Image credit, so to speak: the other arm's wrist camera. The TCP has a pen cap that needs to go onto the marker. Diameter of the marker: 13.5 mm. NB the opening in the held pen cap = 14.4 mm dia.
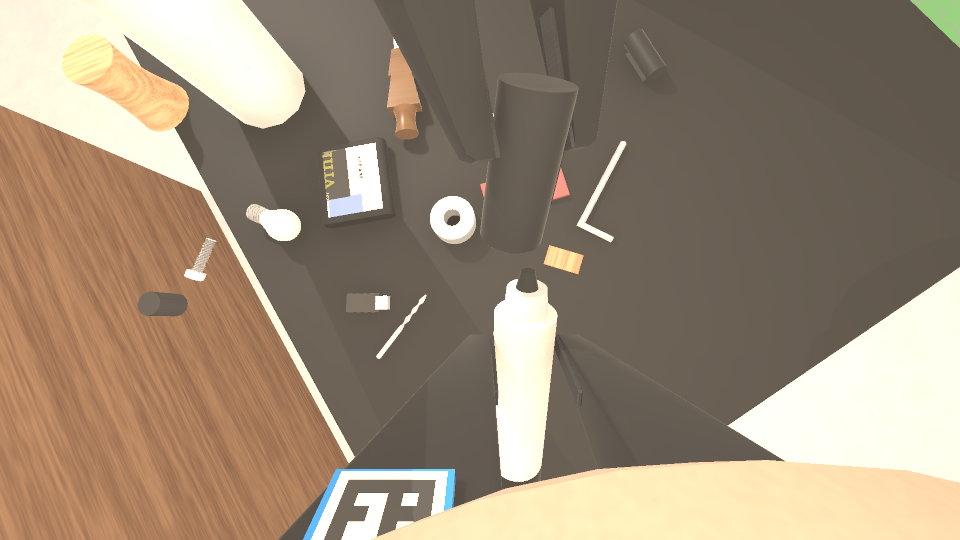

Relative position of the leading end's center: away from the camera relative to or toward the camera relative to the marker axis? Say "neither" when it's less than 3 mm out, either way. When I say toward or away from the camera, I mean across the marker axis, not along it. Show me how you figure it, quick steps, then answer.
Leading end at (510,235), marker at (528,270)
Gap along the axis ≈ 11.9 mm
Pushed straight on, it lands at (509,275)
Its miss has a component of 5.7 px toward the camera
Scale that way ≈ 1.51 px/mm
Offset = 5.7 / 1.51 = 3.8 mm
So: Toward

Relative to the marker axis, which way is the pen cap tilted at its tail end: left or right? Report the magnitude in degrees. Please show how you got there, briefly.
Leading end at (510,235)
30 mm back along its center line: (531,121)
If it were straight, that would be at (515,115)
The difference has a component of 16.6 px right
At about 4.44 px/mm, that's 16.6 / 4.44 = 3.7 mm
Its tail end leans asin(3.7 / 30) = 7° that way, so its leading end points left
So: Right, 7 deg

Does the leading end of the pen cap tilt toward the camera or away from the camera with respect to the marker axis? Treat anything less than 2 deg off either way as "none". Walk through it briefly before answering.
If it were straight, the pen cap would be seen about 70° from end-on
It's seen about 58° from end-on
Its tail end leans 70 - 58 = 12° toward the camera, so its leading end points away from the camera
So: Away

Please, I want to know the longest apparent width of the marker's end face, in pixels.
14 px

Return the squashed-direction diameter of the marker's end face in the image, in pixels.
6 px

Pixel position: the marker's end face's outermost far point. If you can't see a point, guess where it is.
(528,267)

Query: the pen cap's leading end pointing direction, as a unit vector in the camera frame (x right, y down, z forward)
[-0.10, 0.78, 0.62]

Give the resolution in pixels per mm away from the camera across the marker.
1.5
